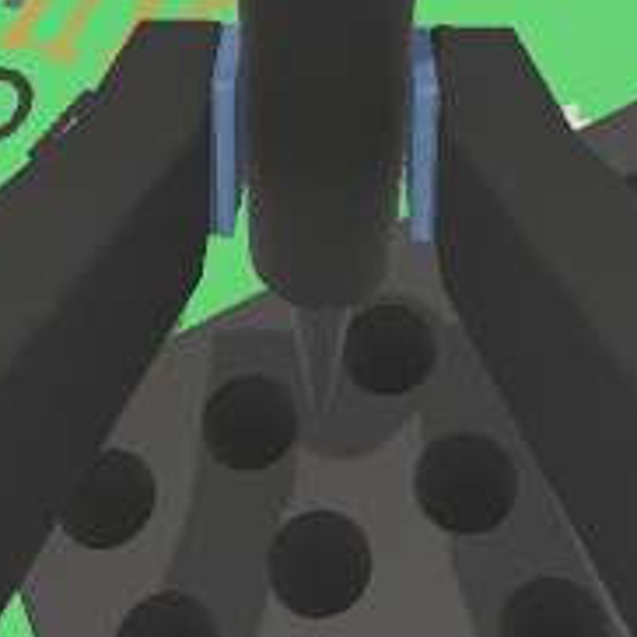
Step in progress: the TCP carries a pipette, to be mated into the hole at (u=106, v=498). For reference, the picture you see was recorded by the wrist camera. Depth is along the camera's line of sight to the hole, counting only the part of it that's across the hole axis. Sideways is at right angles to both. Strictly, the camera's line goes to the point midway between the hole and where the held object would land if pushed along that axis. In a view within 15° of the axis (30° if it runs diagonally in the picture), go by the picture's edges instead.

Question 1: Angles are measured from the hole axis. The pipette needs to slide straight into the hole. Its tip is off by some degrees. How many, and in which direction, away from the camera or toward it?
3 degrees, away from the camera.
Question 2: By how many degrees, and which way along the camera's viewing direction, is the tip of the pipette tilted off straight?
3° away from the camera
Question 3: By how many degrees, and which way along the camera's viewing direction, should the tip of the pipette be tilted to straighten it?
3° toward the camera
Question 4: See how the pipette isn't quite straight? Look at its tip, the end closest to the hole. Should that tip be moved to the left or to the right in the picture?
Right
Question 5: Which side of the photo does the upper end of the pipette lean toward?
The right.
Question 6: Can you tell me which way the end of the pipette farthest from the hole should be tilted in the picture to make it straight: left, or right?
Left
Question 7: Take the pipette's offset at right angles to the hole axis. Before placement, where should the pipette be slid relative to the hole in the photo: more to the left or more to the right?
It should be slid more to the left.
